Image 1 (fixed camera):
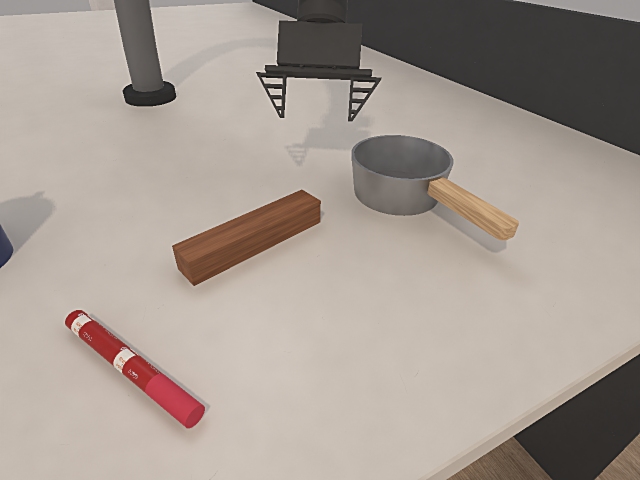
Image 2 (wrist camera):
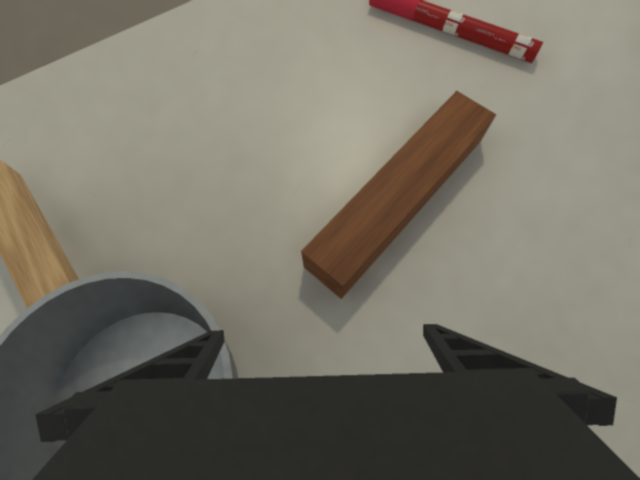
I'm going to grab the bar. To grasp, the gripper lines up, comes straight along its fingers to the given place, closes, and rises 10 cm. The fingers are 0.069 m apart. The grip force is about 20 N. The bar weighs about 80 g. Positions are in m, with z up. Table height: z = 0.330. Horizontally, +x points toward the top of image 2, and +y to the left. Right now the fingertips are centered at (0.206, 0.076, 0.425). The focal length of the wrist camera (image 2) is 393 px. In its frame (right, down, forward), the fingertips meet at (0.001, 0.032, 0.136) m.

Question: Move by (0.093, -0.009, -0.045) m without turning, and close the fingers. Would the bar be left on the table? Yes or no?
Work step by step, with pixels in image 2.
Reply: Open fingertips: (276, 175) and (403, 171)
Their height above the table: 0.050 m
Way in: clear.
Between the pads: nothing. They close 0.025 m short of it.
Answer: Yes

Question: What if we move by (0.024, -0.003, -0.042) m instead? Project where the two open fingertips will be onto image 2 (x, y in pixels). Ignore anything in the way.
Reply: (256, 298) and (403, 293)

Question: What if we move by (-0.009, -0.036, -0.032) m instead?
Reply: (326, 370) and (494, 365)

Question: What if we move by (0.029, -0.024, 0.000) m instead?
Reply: (296, 257) and (480, 251)
